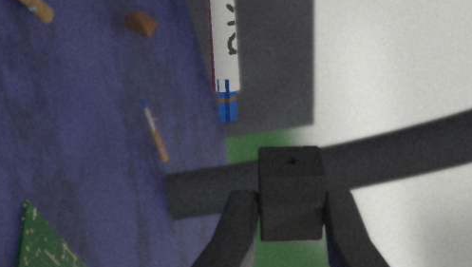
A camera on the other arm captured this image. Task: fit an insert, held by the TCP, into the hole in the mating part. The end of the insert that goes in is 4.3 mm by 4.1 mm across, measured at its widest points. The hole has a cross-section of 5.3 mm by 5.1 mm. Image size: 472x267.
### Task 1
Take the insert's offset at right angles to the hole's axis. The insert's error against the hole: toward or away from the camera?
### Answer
Toward

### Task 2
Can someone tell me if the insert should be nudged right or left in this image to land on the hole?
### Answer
It should be nudged right.

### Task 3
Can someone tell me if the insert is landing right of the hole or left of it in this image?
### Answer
It's landing left of it.
